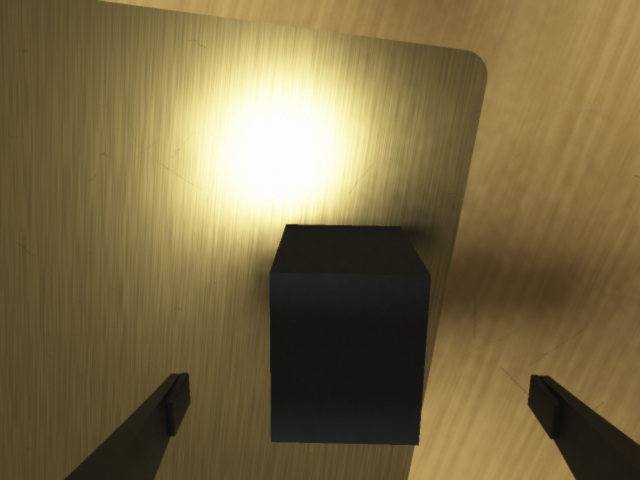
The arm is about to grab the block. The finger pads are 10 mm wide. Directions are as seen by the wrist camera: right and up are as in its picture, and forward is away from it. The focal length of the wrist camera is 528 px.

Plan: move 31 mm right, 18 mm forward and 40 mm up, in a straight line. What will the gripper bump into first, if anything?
The block

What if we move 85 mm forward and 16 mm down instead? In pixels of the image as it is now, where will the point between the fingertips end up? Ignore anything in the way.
(345, 370)

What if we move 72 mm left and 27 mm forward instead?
(151, 367)
